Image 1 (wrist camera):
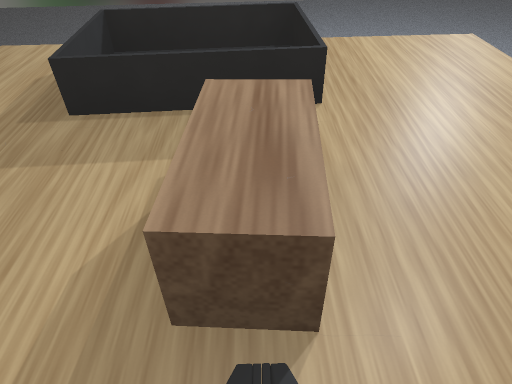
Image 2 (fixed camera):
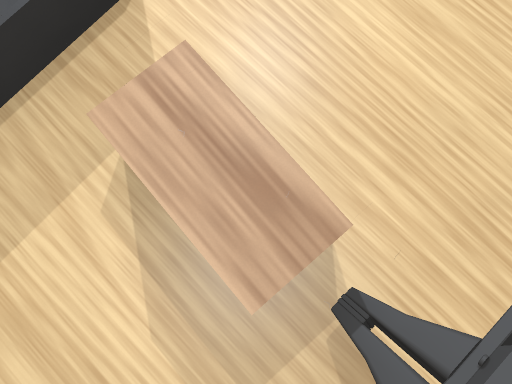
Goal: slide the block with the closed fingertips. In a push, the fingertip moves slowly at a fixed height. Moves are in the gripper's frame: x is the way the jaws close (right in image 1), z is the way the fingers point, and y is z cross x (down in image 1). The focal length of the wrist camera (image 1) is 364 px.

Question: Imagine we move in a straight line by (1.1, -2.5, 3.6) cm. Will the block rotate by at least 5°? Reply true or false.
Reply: true

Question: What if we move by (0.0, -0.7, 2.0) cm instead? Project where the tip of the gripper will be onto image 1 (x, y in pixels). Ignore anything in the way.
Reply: (260, 329)
